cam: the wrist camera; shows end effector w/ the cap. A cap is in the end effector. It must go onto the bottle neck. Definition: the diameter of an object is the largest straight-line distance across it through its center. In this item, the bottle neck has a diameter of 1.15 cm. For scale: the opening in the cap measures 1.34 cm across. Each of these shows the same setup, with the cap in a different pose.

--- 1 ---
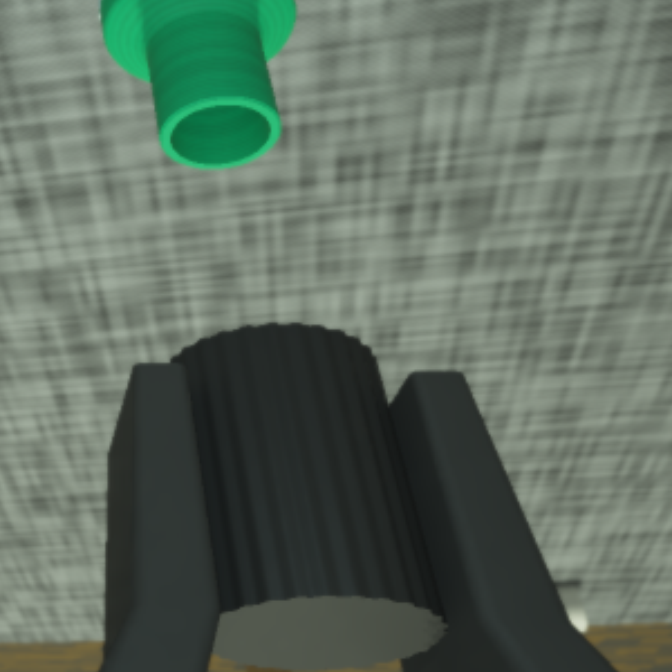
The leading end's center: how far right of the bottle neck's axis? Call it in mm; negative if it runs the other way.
0.0
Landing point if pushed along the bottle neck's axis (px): (220, 135)

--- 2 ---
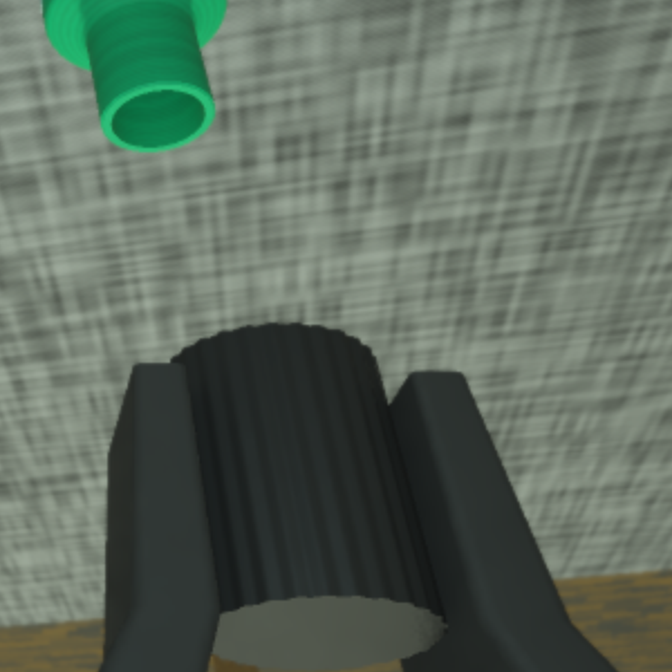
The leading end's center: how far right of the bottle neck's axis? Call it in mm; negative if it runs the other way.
4.2
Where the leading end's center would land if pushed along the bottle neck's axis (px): (197, 98)

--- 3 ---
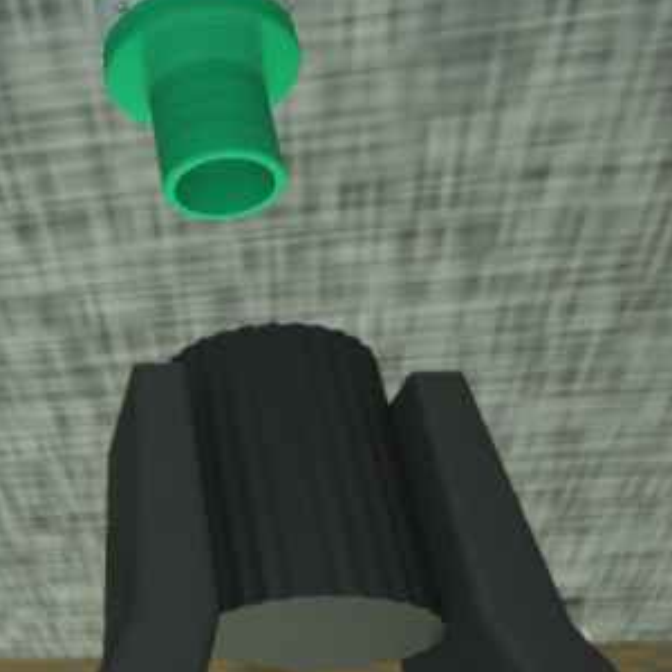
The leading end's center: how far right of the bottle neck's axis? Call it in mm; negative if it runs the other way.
0.5
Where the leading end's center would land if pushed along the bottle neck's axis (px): (228, 174)

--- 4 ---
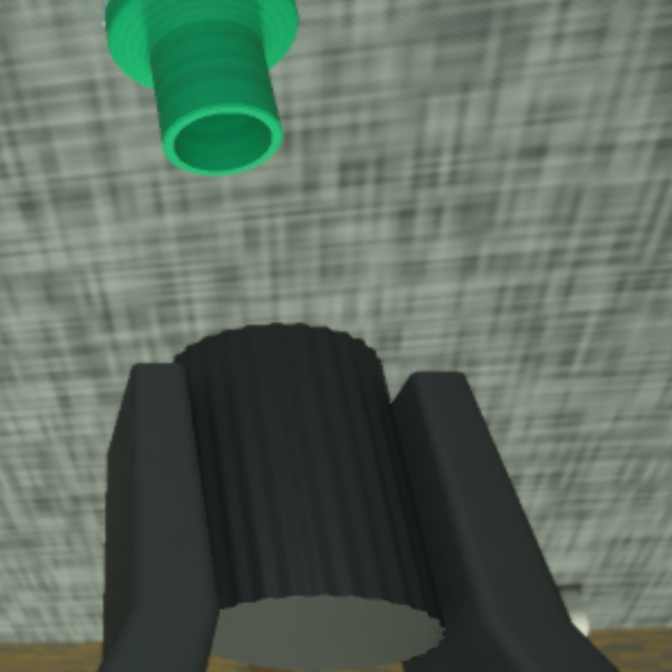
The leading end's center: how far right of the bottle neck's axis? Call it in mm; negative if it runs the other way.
0.4
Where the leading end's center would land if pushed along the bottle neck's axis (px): (224, 131)

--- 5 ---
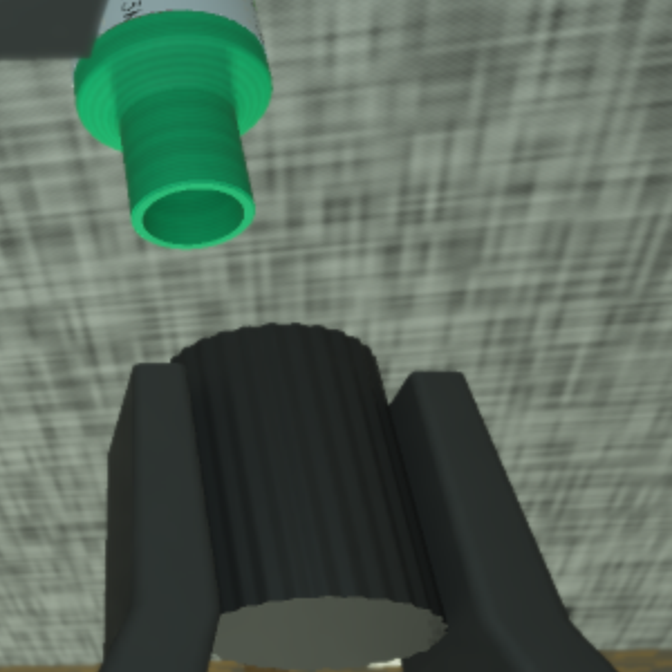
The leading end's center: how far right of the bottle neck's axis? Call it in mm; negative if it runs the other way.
3.8
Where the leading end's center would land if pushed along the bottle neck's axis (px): (232, 198)

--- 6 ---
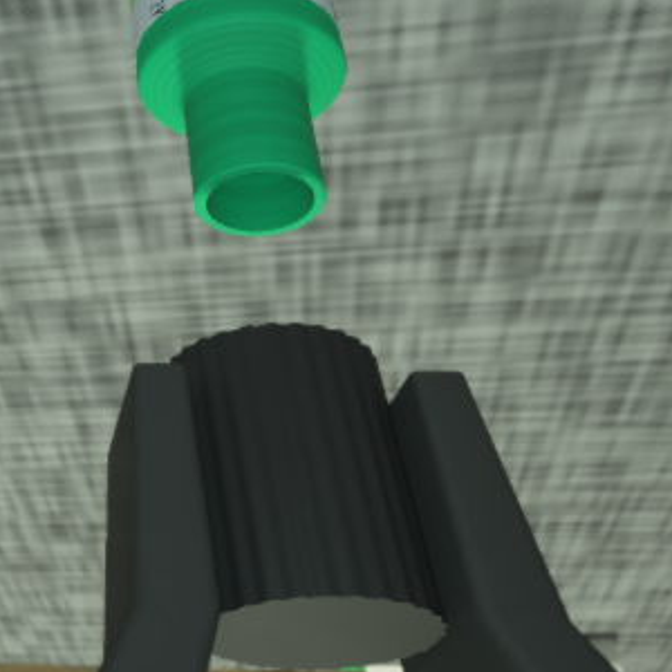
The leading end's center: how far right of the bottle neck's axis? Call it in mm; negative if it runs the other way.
-1.5
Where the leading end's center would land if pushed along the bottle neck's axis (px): (243, 213)

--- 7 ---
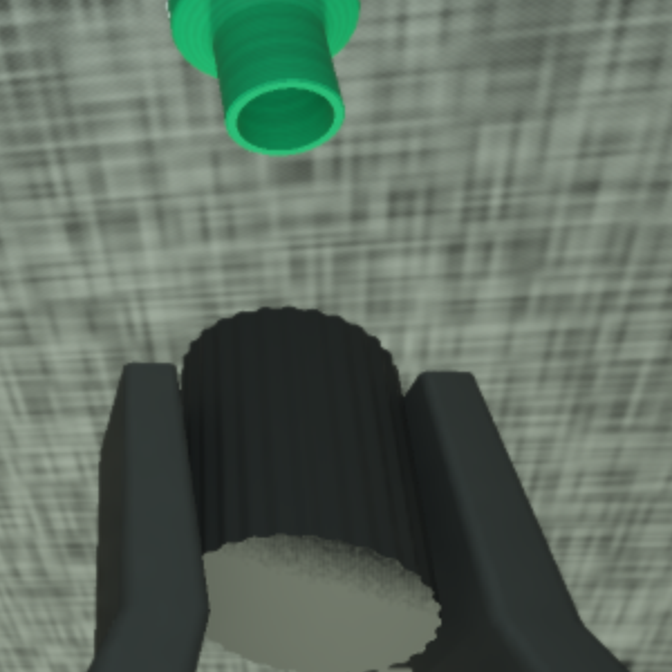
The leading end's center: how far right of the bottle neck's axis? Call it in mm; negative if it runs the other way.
-4.0
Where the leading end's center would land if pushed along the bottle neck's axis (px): (241, 116)

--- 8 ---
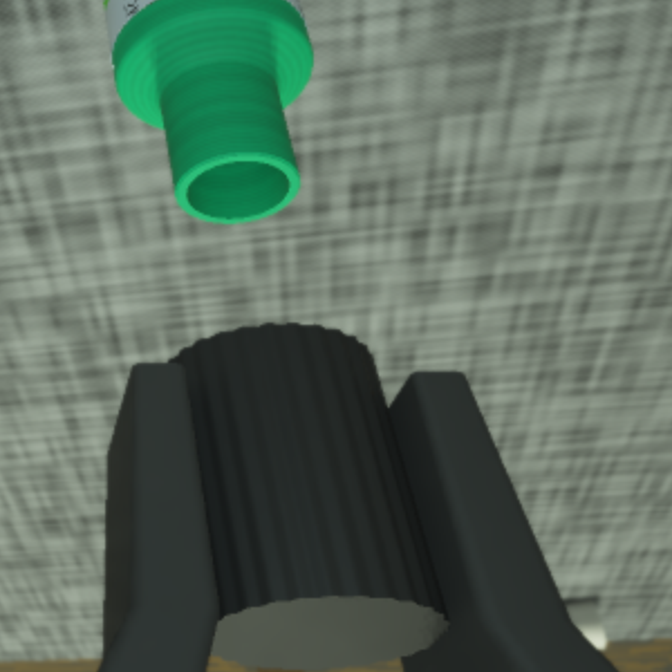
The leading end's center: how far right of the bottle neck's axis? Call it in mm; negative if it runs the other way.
-0.9
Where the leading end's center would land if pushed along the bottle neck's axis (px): (226, 183)
